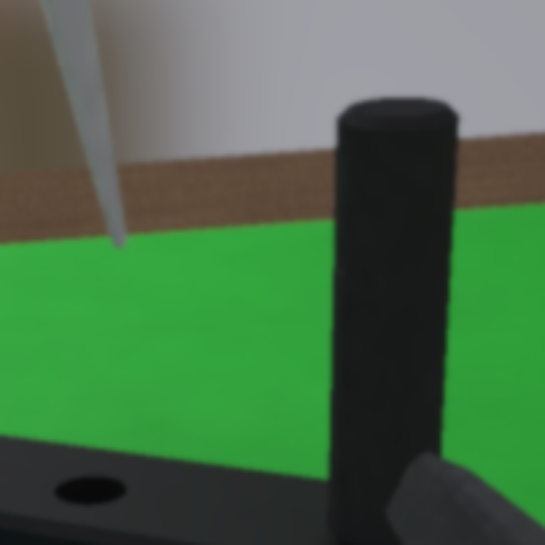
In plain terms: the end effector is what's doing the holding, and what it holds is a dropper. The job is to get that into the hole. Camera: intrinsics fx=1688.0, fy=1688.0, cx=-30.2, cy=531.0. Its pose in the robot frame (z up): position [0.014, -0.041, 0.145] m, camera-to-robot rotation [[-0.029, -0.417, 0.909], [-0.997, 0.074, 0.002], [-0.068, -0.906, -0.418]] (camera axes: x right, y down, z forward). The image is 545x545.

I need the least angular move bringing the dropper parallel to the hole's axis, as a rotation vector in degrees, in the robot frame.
[9, -24, 0]
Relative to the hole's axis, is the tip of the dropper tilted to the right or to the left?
Right
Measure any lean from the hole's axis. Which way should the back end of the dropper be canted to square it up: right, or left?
It should be canted right.
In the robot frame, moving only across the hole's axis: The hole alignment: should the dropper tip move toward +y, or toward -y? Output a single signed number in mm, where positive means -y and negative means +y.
-4
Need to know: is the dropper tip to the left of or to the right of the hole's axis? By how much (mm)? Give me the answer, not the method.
Right, 4 mm
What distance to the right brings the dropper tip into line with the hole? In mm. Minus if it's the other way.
-4
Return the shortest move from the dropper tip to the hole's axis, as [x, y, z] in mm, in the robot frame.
[1.2, 4.1, 0.0]
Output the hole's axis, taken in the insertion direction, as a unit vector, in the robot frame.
[0.00, 0.00, -1.00]
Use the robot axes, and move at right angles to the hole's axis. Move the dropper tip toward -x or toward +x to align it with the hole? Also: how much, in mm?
+x, 1 mm
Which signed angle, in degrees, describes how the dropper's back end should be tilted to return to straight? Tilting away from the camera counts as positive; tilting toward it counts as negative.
-23°
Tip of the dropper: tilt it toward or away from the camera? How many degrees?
Away, 23°
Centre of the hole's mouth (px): (90, 490)
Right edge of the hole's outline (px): (127, 489)
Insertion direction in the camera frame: [0.07, 0.91, 0.42]
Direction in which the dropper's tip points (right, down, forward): [0.22, 0.98, 0.01]
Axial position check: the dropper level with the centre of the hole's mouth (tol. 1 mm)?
No
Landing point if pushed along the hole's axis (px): (128, 492)
